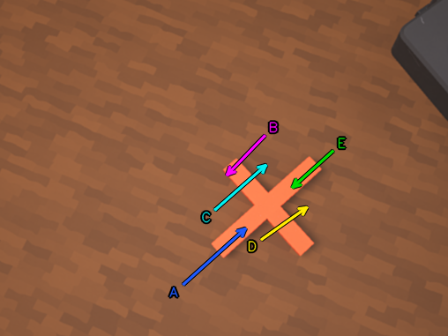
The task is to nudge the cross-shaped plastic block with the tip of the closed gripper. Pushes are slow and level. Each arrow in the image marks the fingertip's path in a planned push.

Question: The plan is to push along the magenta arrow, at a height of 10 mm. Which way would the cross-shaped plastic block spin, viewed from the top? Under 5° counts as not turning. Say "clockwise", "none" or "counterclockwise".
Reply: counterclockwise
